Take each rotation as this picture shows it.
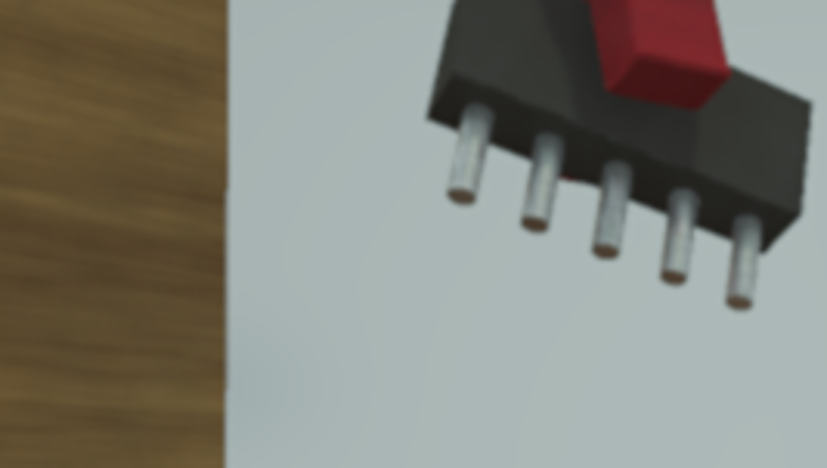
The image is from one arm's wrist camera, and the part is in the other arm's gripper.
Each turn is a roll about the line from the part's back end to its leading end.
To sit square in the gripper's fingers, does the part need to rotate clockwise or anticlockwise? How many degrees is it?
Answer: 5° clockwise

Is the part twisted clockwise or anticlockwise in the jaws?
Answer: Anticlockwise

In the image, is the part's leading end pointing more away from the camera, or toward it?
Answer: Toward
